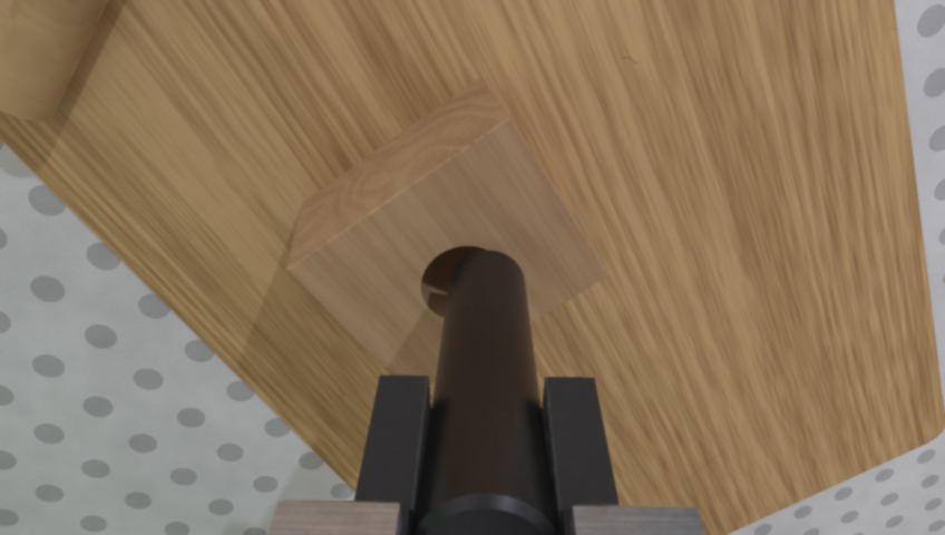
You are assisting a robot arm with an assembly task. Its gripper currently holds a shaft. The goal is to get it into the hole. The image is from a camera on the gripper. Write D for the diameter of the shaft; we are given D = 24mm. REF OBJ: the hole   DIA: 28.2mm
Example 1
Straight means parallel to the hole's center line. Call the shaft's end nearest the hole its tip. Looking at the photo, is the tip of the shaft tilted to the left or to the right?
To the right.
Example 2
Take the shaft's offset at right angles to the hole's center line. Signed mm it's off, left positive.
-7.0 mm
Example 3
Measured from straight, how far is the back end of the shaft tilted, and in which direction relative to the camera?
8°, toward the camera
